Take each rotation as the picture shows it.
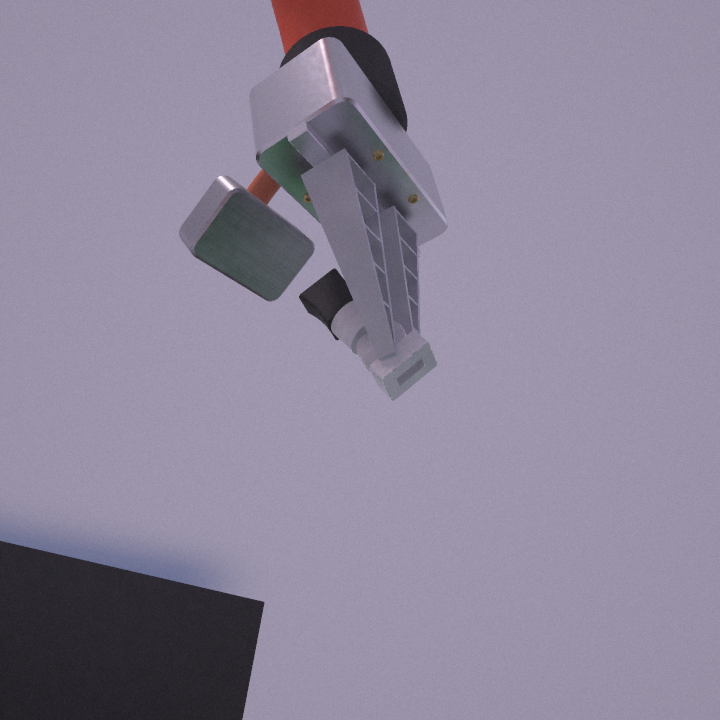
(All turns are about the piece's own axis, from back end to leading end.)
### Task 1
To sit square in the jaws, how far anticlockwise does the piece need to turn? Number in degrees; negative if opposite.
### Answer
+16
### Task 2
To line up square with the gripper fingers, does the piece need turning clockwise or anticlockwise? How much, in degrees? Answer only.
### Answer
16 deg anticlockwise
